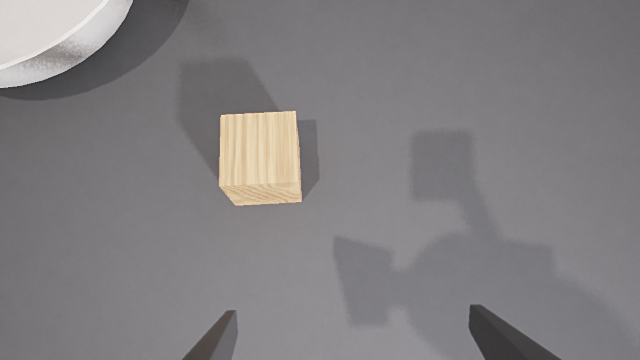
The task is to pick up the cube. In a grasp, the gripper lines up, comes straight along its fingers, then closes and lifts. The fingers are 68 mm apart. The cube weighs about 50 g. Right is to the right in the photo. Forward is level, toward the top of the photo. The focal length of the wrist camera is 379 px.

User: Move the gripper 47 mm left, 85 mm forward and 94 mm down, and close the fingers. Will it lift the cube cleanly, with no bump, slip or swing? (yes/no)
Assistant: yes

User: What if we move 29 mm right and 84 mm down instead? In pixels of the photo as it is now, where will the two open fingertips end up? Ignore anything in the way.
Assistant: (329, 314) and (464, 311)
